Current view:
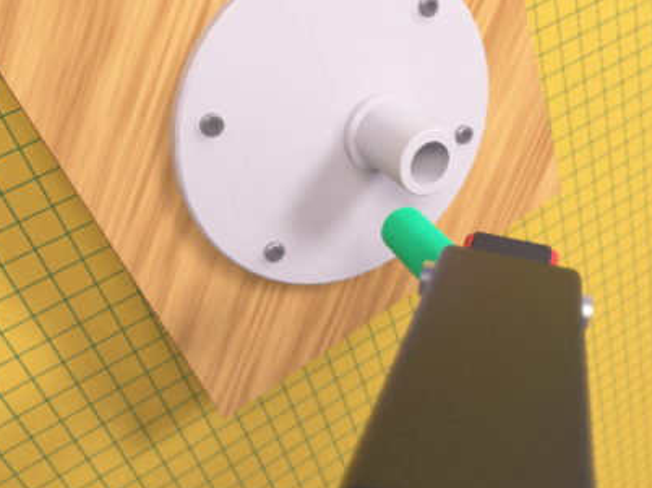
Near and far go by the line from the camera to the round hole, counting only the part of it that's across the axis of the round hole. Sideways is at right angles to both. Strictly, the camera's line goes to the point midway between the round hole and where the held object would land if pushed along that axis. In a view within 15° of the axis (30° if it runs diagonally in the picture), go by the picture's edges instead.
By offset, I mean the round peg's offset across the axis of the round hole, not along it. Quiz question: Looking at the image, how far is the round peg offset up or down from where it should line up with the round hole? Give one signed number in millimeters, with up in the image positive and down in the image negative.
-15.5 mm
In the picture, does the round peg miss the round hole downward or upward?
It misses downward in the picture.
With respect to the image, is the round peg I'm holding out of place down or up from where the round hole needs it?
down
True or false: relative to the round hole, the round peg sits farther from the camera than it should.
False
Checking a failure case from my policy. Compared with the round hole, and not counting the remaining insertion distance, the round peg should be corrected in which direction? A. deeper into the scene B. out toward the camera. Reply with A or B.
A
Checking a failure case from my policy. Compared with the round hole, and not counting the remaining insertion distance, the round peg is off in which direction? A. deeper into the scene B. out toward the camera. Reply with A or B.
B
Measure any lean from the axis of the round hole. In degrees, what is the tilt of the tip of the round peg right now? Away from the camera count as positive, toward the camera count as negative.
+8.0°
